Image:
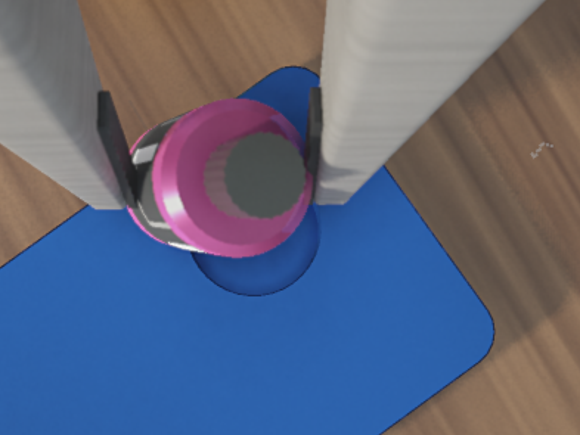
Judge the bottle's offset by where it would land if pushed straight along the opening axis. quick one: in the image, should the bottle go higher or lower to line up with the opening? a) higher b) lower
b
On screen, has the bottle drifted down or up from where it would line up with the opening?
Up
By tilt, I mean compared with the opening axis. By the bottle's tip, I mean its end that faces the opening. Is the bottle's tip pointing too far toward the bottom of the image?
No
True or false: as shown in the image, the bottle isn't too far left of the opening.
False
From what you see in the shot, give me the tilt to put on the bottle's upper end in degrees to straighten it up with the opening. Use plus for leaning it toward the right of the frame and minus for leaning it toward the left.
-17°
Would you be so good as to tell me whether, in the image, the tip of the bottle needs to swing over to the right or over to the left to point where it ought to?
It needs to swing 17° over to the right.
